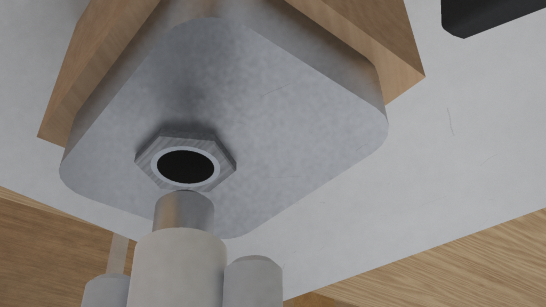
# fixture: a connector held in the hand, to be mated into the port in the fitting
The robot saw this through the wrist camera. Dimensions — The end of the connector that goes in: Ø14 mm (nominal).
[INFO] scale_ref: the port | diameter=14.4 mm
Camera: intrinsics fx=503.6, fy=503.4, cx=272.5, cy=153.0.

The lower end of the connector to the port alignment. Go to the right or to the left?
Left
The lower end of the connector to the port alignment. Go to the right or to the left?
Left
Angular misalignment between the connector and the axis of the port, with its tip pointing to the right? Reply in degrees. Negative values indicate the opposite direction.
-1
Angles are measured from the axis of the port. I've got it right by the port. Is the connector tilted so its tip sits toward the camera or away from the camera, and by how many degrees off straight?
Tip away from the camera, 4°
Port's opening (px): [185, 167]
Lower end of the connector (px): [185, 201]
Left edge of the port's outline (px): [156, 164]
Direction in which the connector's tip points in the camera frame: [-0.06, -0.75, 0.66]
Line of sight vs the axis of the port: 54°
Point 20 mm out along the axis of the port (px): [177, 238]
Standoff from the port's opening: 10.2 mm
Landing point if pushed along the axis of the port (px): [189, 167]
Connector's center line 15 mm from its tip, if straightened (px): [179, 259]
